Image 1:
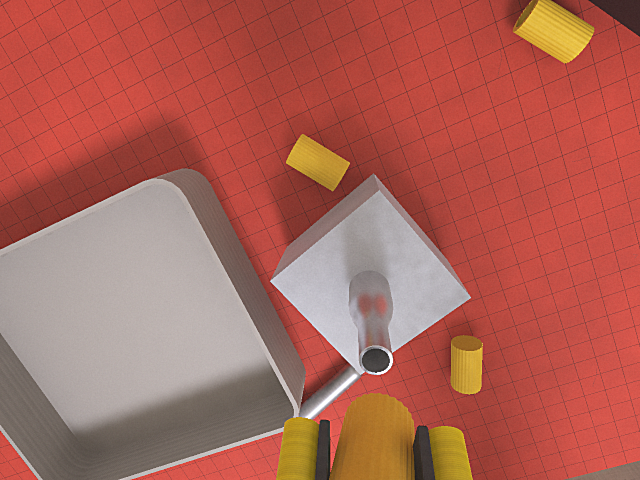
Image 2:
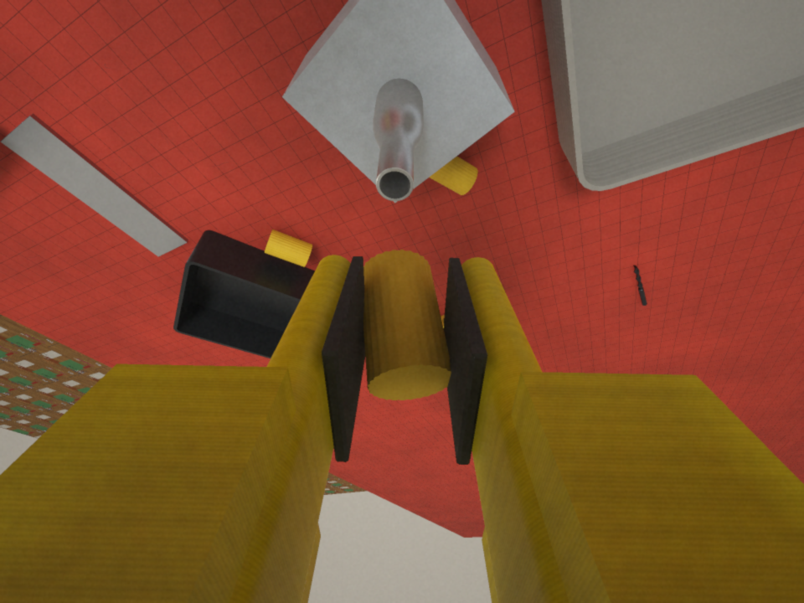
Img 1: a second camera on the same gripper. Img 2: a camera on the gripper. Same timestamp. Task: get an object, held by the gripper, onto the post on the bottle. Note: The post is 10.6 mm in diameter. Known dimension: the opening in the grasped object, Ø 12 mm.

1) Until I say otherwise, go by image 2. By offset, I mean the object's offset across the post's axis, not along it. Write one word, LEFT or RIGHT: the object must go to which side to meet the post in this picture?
LEFT

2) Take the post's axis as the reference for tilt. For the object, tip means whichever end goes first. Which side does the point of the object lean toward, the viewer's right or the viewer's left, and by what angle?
The viewer's left, 8°

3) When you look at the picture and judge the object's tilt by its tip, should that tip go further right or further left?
The tip should go further right.

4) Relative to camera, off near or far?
Far

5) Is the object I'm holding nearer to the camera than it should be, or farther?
It's farther than it should be.

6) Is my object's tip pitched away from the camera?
No.
